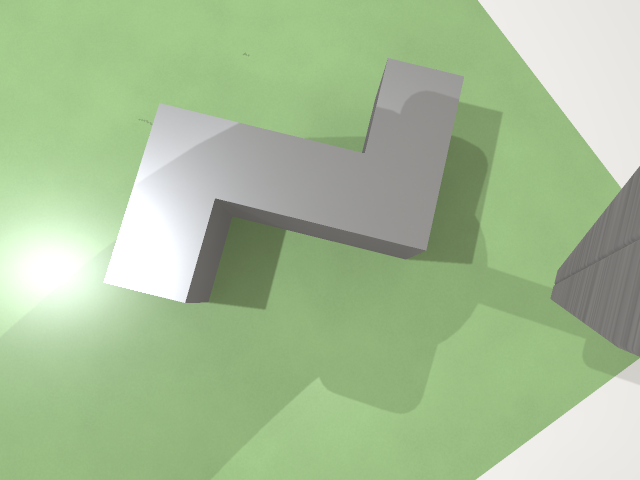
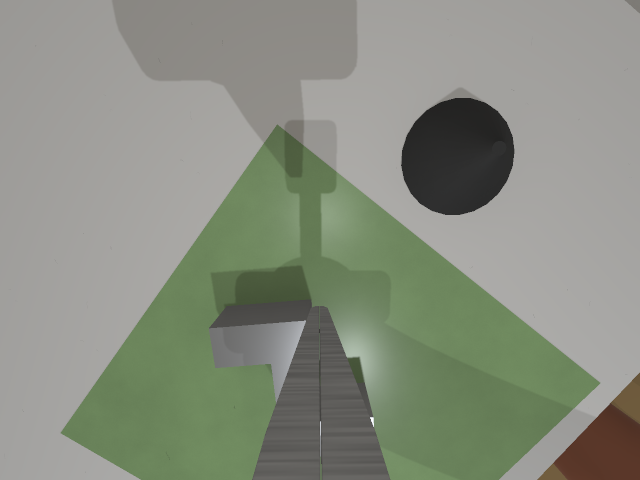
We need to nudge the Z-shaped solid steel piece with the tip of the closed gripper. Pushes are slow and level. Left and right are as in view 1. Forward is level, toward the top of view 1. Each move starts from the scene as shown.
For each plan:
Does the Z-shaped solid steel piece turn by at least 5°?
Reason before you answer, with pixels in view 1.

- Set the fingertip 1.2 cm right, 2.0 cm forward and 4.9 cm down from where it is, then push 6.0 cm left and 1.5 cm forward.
Center of mass: (292, 187)
Path: (518, 236) to (350, 195)
The line of the push goes through the center of mass.
That leaves almost no lever to turn it.
Answer: No.

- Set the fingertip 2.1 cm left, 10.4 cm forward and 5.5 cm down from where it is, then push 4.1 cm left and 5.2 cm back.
Center of mass: (292, 187)
Path: (417, 28) to (313, 154)
Looking along the push, its line passes 0.1 cm right of the center of mass.
That leaves almost no lever to turn it.
Answer: No.
